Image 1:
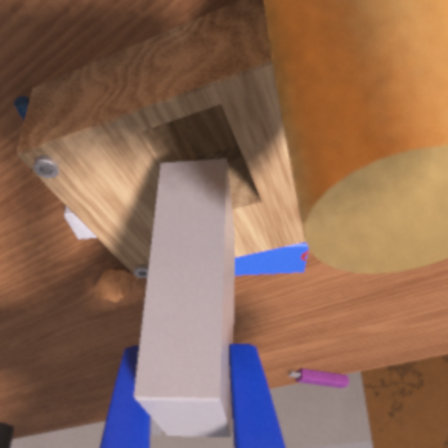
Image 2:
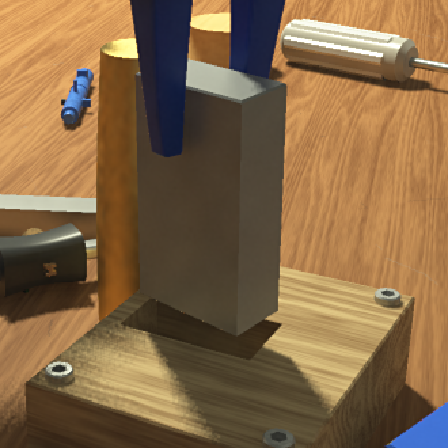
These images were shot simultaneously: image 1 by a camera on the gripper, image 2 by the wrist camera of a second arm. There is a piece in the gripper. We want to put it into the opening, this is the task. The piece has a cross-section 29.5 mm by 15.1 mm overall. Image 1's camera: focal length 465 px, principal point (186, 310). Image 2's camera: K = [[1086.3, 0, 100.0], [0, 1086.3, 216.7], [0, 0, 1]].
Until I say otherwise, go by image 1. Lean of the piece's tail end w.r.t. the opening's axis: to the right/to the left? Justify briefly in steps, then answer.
Tip at (201, 202)
50 mm back along its center line: (190, 394)
If it were straight, that would be at (200, 393)
The difference has a component of 10.2 px to the left
At about 4.9 px/mm, that's 10.2 / 4.9 = 2.1 mm
Its tail end leans asin(2.1 / 50) = 2° that way, so its tip points to the right
Answer: Left
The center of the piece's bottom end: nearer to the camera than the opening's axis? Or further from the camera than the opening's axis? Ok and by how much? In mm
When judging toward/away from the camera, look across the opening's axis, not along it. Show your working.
Image 1: tip at (201, 202), opening at (207, 169)
Image 2: tip at (207, 303), opening at (200, 324)
Let g be the gap along the axis, d the offset away from image 1's camera, and s the offset to the right in image 1
s ≈ -1.4 mm
In image 1 it looks 7.9 mm out along the axis: 0.71 g + 0.7 d + 0.01 s = 7.9
In image 2 it looks 5.0 mm out along the axis: 0.88 g - 0.35 d + 0.33 s = 5.0
Solving: g = 7.6 mm, d = 3.6 mm
Answer: Further, 3.6 mm
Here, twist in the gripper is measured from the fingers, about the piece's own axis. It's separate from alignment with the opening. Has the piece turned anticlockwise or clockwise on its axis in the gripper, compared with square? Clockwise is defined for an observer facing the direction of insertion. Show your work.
Across its tip, its midline runs from (174, 203) to (229, 201)
Square in the fingers, that would run from (173, 201) to (229, 203)
So it's rolled about 8° anticlockwise
Answer: Anticlockwise
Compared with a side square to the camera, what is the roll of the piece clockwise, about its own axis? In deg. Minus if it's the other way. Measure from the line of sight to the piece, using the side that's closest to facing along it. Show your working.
Across its tip, its midline runs from (174, 203) to (229, 201)
Square to the camera, that would run from (173, 200) to (229, 204)
So it's rolled about 9° anticlockwise
Answer: -9
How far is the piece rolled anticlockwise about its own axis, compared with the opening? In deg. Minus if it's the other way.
-14
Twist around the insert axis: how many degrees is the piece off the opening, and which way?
14°, clockwise
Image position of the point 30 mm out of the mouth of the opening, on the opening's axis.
(207, 269)
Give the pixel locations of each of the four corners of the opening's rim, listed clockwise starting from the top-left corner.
(141, 131), (221, 103), (262, 201), (196, 218)
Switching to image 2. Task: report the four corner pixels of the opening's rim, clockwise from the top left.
(119, 324), (157, 291), (282, 324), (249, 360)
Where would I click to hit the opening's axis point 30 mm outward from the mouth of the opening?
(204, 209)
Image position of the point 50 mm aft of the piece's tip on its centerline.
(209, 101)
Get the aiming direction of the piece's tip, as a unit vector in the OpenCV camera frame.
[0.04, 0.90, 0.43]
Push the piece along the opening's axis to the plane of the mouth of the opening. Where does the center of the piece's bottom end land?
(206, 331)
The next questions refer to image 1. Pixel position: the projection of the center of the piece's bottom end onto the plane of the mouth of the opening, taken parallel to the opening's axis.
(201, 179)
